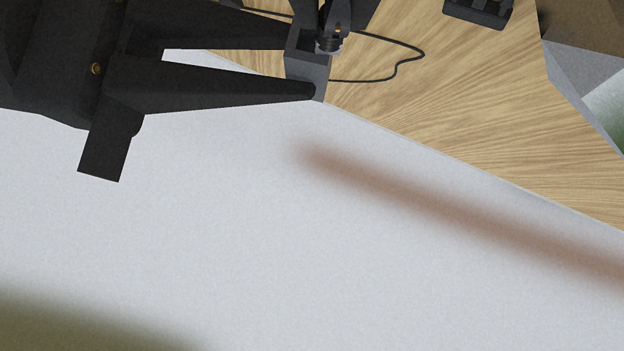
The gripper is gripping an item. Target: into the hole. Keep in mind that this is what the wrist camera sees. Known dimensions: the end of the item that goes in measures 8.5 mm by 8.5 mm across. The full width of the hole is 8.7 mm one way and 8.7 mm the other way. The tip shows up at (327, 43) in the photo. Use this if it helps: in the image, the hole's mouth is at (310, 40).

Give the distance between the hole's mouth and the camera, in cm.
16.5 cm
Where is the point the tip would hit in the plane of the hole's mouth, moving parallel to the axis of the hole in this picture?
(327, 44)
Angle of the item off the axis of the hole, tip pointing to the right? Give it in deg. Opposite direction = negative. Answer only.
-2.9
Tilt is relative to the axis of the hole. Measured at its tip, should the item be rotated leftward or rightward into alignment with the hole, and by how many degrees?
Rightward, 2.9°
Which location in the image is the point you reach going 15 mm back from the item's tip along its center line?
(331, 23)
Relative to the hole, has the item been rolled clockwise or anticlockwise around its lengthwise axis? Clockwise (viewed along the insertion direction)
Anticlockwise
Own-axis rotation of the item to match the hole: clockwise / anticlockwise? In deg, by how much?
10.9 degrees clockwise
